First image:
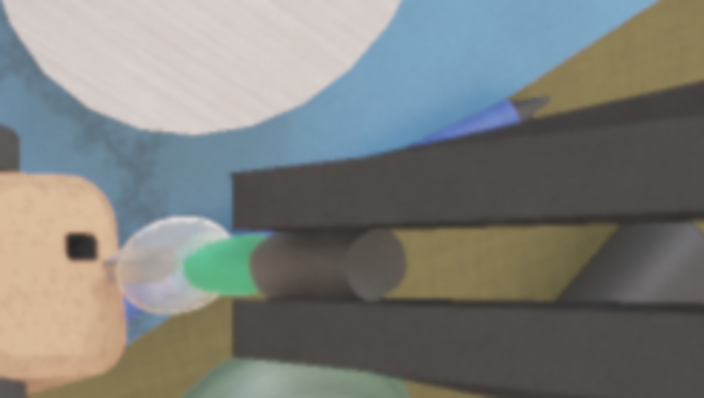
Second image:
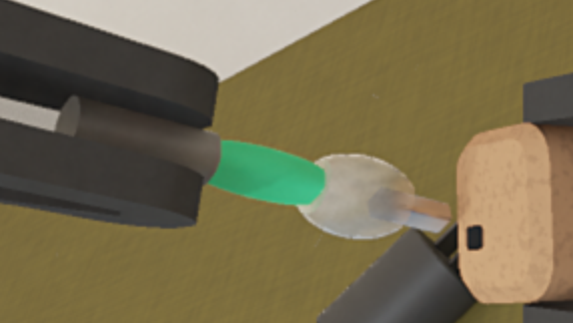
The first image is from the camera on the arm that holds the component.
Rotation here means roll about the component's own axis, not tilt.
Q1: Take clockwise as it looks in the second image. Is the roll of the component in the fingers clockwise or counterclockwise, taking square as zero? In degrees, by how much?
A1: 29° counterclockwise
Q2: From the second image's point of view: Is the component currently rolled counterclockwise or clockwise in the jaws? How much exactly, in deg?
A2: 29° counterclockwise
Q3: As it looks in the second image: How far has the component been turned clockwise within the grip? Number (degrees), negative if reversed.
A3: -29
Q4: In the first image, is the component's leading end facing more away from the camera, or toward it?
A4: Away
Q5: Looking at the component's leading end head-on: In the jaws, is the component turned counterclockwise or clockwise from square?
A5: Clockwise
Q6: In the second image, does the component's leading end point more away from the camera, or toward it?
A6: Away
